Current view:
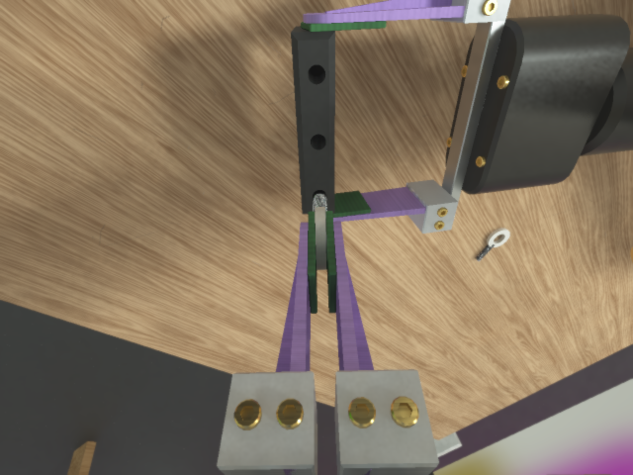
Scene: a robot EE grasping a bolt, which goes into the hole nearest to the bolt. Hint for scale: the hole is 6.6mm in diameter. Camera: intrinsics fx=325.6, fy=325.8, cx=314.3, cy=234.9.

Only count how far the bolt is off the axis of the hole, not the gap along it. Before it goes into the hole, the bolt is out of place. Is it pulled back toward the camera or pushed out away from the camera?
Pulled back
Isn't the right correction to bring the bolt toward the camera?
No
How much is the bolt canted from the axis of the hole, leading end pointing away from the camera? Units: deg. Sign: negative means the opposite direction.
2
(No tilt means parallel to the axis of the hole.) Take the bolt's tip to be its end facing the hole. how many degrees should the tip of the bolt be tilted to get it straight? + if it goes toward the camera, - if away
+2°
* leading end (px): (320, 199)
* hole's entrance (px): (319, 196)
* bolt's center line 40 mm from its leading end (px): (321, 254)
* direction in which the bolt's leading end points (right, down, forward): [0.00, -0.55, 0.83]
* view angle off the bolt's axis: 27°
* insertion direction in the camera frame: [0.00, -0.58, 0.81]
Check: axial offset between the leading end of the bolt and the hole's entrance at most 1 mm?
no
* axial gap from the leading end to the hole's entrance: 7.1 mm
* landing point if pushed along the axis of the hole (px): (319, 191)
